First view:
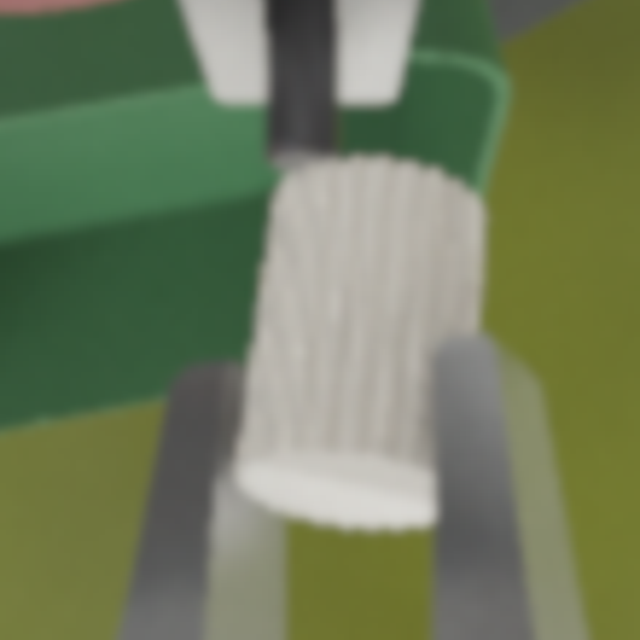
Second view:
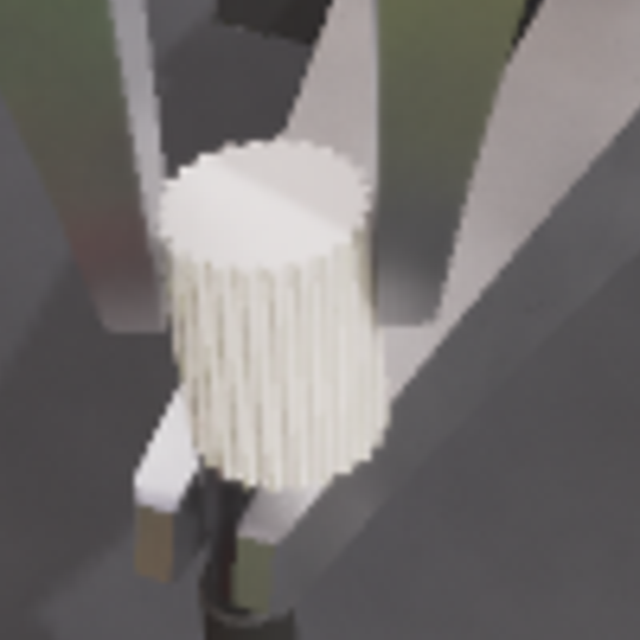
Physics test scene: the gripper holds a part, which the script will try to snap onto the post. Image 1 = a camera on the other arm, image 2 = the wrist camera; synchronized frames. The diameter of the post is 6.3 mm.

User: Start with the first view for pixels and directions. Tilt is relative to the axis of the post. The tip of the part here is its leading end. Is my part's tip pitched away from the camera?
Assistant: Yes.
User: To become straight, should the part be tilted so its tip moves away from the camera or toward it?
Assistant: It should be tilted so its tip moves toward the camera.
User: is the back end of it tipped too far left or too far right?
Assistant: left
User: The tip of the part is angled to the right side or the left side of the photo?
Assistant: It is angled to the right side.
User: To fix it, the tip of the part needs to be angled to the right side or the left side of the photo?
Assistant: It needs to be angled to the left side.
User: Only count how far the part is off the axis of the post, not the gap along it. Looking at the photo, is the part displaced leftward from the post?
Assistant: No
